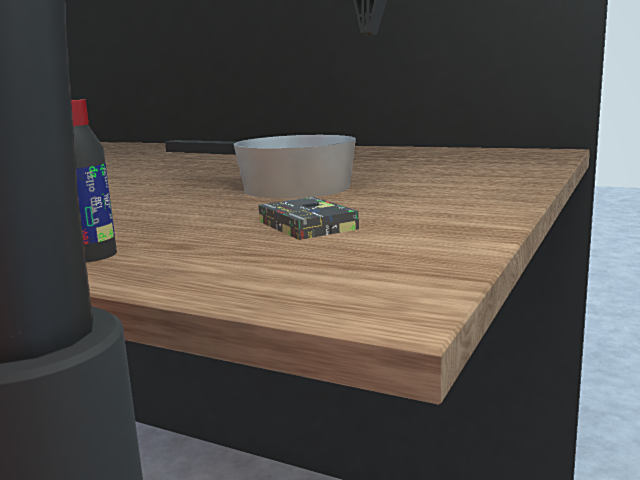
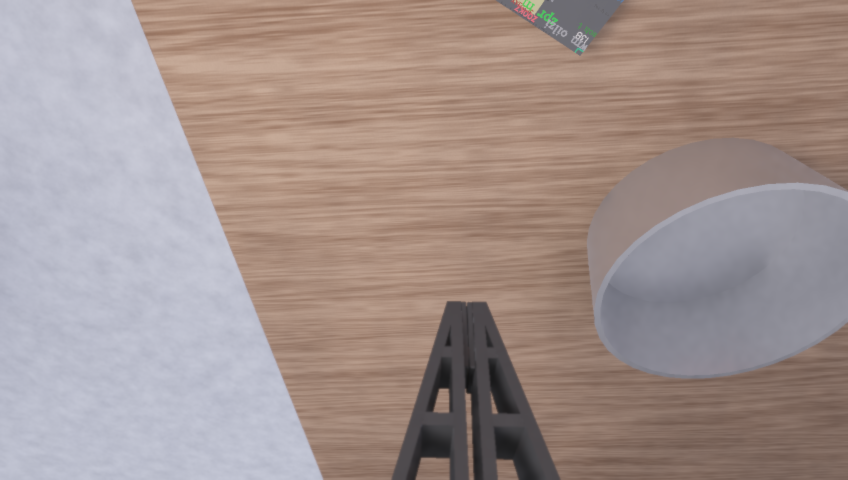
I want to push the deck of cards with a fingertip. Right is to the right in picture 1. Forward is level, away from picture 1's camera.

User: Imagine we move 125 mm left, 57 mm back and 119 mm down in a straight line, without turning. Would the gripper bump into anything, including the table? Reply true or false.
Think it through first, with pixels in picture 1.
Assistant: Path of the gripper's tip: (368, 33) to (232, 179)
Height above the table: 169 mm to 50 mm
Nothing is in the way.
Answer: false
